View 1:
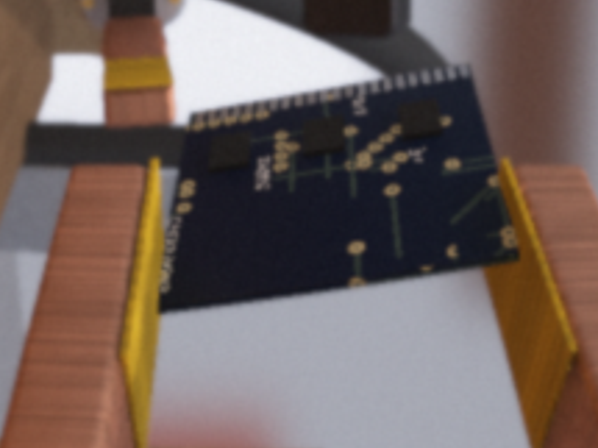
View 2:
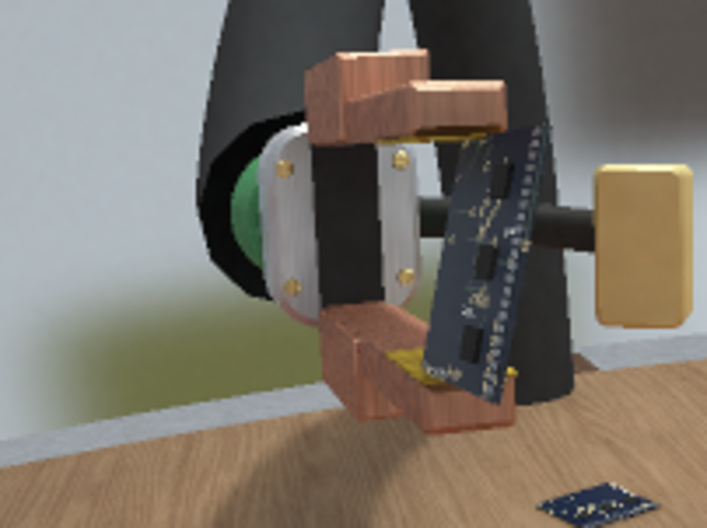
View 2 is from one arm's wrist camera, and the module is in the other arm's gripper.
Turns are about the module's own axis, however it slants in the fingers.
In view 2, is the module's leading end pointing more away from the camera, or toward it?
toward

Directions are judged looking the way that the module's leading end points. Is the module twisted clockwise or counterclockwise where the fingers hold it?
counterclockwise

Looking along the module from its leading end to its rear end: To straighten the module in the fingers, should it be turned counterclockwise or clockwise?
counterclockwise

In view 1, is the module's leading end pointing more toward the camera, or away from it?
away
